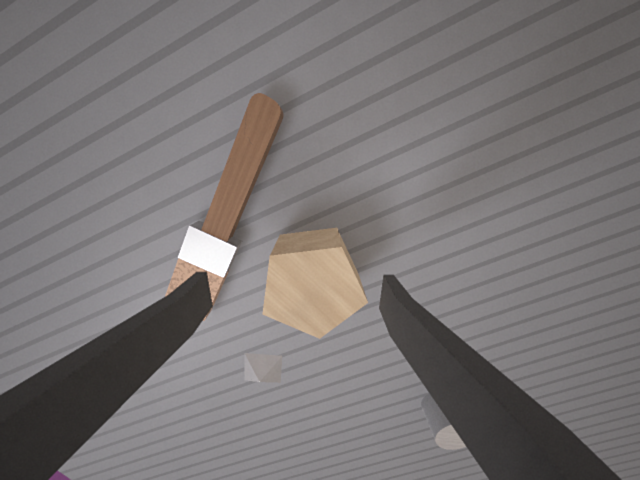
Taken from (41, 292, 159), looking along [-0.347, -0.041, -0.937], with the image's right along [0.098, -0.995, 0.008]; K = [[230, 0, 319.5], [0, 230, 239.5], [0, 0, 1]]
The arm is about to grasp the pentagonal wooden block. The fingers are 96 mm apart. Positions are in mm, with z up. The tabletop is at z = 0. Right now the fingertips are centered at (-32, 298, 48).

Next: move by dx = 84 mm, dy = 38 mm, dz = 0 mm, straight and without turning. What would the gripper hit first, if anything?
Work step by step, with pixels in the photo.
Path of the gripper's tip: (296, 290) to (219, 117)
Height above the table: 48 mm to 48 mm
Nothing is in the way.
Answer: Nothing

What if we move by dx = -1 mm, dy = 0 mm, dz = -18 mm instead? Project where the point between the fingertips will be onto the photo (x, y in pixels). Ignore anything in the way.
(298, 276)

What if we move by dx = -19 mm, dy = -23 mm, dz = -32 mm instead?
(329, 291)
